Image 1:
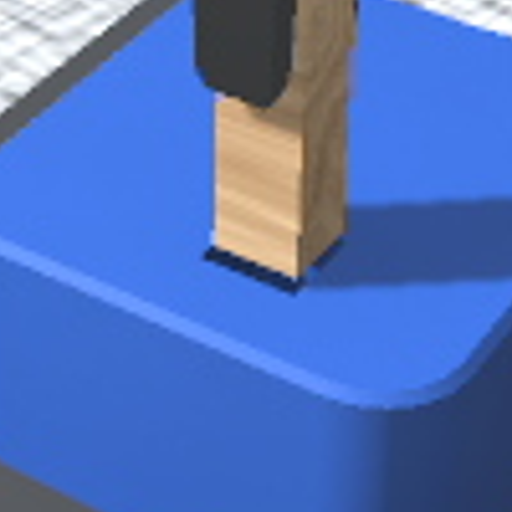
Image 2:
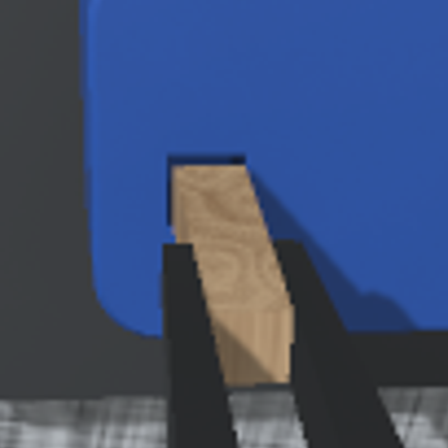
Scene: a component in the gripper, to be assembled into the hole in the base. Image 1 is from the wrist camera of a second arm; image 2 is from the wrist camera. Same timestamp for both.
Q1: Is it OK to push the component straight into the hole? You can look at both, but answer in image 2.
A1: Yes. It's lined up and straight, so slide it straight in.
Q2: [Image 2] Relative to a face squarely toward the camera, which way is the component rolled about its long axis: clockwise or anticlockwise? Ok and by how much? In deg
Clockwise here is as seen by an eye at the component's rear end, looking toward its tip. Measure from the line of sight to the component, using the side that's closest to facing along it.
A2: Clockwise, 15°
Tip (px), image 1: (278, 238)
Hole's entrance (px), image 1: (274, 249)
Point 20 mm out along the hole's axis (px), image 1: (281, 41)
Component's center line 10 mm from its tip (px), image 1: (281, 136)
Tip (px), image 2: (208, 197)
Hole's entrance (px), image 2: (206, 190)
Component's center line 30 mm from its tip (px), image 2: (246, 341)
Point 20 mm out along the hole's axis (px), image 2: (230, 278)
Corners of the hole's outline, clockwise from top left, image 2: (166, 155), (247, 153), (244, 224), (166, 227)
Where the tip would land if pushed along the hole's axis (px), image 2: (207, 192)
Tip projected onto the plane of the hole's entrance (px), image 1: (277, 249)
